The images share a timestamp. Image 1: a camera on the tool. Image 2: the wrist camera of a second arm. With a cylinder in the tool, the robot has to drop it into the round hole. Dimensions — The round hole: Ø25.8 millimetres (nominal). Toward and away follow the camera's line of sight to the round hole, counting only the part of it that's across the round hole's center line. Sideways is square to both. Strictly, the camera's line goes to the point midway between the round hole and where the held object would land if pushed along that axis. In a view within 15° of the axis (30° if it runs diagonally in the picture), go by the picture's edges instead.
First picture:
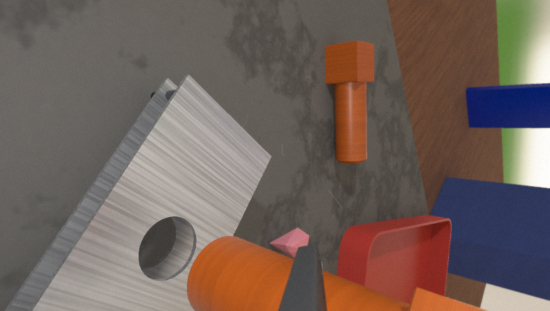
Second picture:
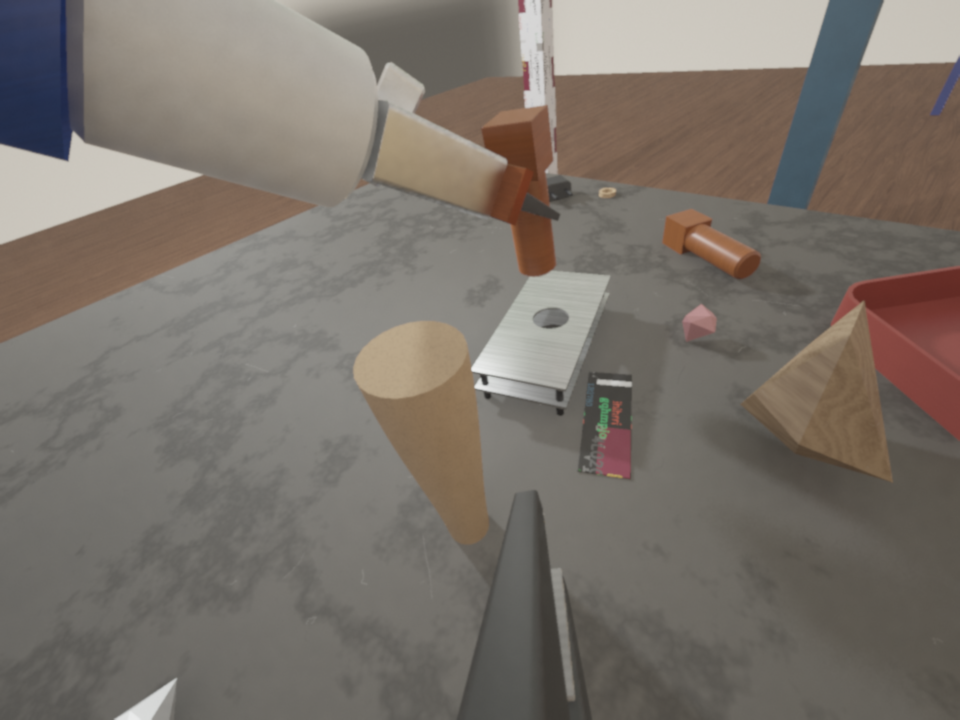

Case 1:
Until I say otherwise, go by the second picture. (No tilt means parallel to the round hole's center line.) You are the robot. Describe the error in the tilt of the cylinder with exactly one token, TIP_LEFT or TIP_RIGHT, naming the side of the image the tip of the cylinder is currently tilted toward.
TIP_RIGHT

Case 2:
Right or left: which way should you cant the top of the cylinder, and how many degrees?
Right, 4 degrees

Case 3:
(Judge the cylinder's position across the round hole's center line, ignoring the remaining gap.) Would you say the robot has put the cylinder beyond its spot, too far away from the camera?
Yes

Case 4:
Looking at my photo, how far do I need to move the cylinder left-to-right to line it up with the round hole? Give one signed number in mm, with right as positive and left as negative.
+6.8 mm

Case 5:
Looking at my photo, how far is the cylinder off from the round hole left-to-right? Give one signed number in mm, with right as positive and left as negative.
-6.8 mm
